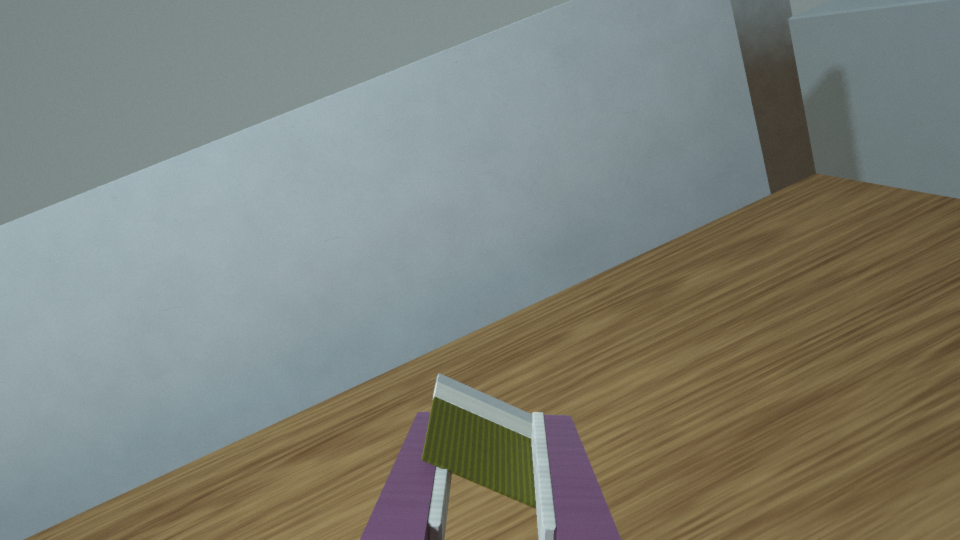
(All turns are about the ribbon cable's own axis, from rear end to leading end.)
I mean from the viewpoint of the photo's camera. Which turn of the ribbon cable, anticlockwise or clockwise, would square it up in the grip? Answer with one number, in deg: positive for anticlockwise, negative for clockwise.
25.2
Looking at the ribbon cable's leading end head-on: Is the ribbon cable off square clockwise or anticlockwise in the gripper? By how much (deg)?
Anticlockwise, 25.2 degrees
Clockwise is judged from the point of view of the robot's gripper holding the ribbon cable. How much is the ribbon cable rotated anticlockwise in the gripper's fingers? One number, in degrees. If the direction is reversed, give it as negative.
-25.2
